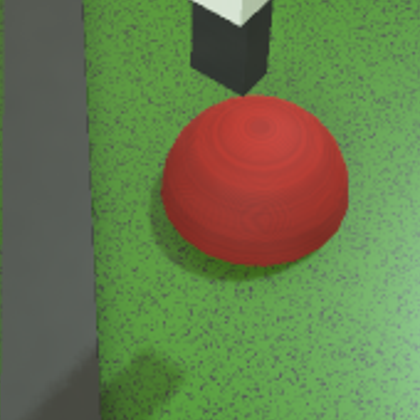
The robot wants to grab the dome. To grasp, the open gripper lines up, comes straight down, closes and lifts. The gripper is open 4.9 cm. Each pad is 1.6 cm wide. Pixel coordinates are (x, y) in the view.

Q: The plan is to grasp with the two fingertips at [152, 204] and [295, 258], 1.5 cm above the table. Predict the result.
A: A finger catches its edge, and pushes it aside.
